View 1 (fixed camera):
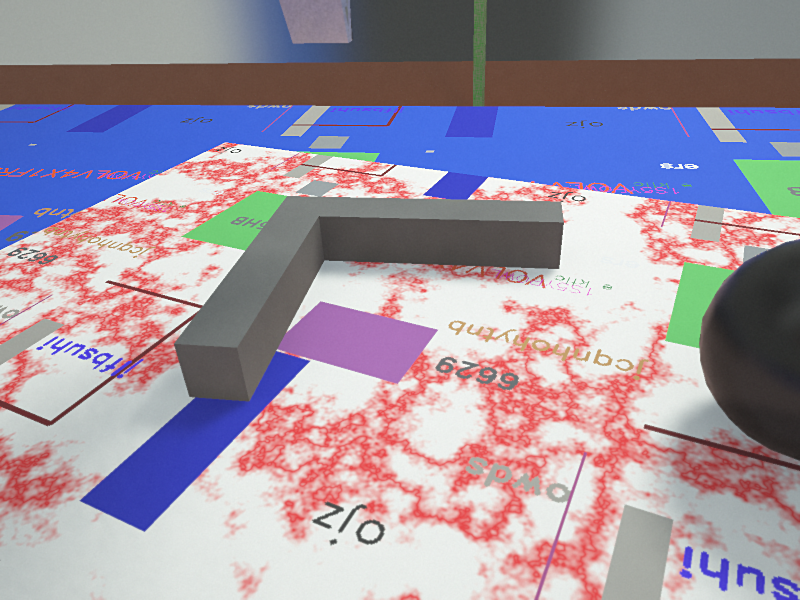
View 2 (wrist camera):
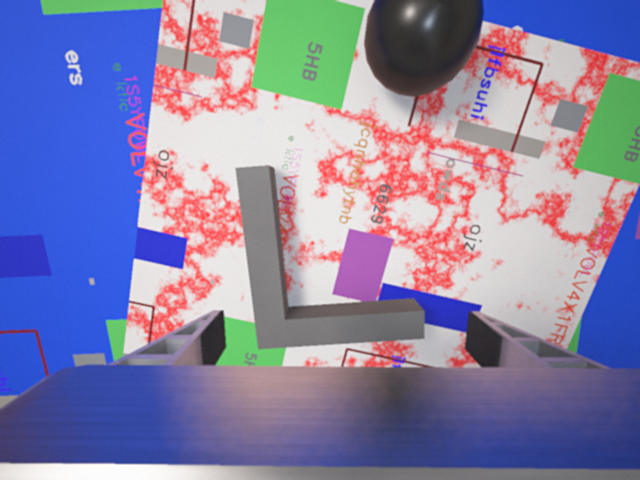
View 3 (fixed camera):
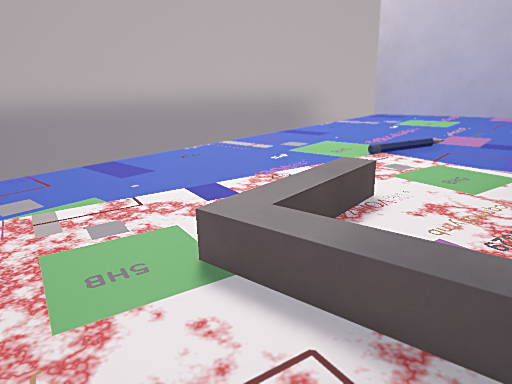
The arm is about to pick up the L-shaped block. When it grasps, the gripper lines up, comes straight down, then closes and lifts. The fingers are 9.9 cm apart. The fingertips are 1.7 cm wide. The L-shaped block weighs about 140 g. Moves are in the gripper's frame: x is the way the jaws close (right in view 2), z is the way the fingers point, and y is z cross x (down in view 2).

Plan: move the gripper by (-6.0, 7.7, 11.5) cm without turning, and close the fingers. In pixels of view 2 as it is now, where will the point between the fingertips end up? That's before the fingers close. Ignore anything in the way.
(263, 344)

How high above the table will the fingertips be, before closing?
0.9 cm

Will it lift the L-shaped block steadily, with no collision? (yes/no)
no

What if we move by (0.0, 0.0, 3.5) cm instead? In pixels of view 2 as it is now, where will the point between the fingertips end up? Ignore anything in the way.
(340, 296)

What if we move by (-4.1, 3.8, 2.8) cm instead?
(262, 366)

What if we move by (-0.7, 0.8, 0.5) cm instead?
(327, 340)

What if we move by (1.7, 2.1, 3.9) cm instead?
(368, 329)

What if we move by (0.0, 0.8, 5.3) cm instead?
(337, 298)

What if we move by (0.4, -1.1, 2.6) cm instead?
(350, 282)

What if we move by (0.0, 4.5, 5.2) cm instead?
(337, 354)

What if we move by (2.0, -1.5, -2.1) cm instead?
(414, 319)
